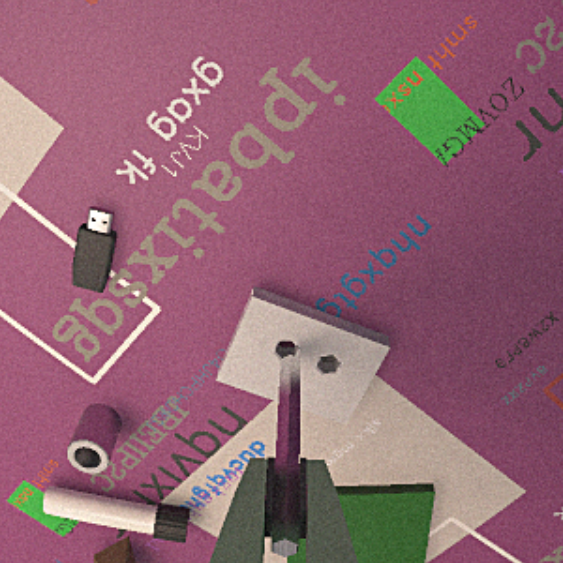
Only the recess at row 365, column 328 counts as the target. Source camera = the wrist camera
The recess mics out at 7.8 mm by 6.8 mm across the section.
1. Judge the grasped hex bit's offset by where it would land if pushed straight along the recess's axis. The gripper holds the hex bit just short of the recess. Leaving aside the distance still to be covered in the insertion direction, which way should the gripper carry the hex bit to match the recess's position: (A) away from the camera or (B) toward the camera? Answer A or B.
A

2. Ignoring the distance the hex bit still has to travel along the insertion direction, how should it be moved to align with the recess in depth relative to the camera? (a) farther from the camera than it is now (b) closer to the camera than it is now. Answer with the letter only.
a

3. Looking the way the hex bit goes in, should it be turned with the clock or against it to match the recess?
With it

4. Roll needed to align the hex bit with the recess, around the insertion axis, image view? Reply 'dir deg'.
cw 22

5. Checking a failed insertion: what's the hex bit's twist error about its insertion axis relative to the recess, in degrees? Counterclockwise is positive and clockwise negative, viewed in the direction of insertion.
22°

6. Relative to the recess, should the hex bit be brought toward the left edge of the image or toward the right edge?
It should be brought toward the right edge.
